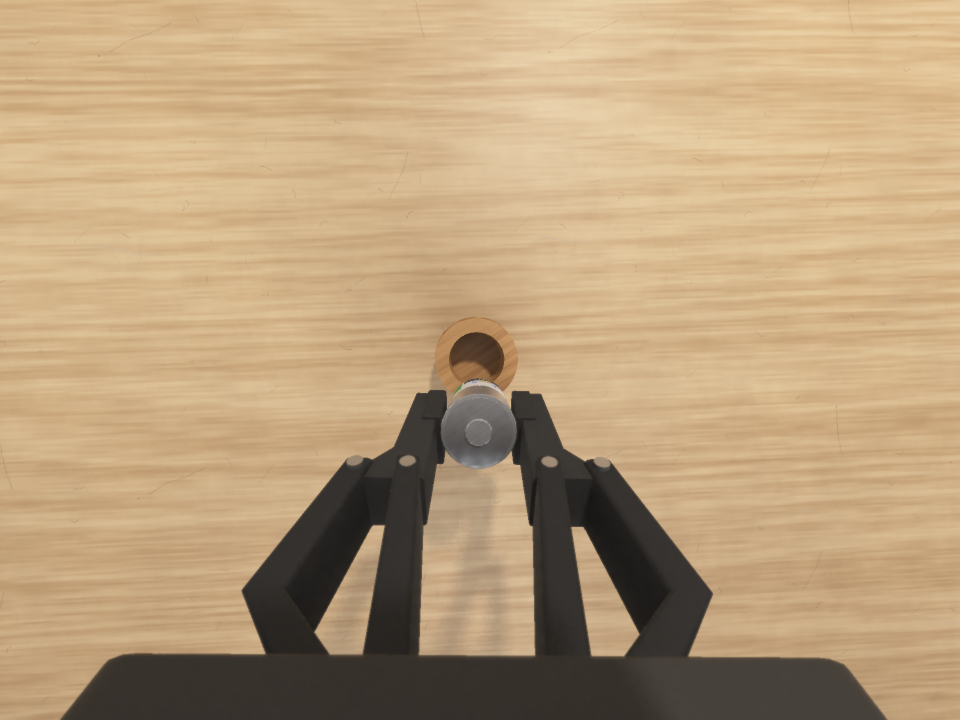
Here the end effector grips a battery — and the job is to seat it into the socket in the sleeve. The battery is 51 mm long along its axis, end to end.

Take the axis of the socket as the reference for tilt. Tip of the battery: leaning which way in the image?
Right

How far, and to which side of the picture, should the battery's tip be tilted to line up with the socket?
2° to the left

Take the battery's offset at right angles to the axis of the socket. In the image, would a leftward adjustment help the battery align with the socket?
Yes

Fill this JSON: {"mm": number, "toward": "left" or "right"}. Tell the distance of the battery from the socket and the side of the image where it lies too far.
{"mm": 1.0, "toward": "right"}

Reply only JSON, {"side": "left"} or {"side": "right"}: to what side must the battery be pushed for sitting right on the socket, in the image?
{"side": "left"}

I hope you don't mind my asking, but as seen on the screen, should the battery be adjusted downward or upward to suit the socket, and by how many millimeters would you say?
Upward, 21.4 mm
